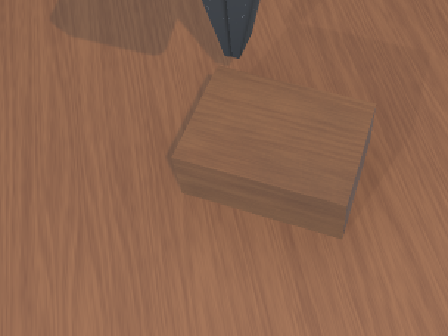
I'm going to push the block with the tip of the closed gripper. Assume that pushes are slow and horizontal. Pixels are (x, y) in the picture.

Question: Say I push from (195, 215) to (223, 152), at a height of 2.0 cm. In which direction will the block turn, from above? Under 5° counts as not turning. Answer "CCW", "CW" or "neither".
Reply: CW
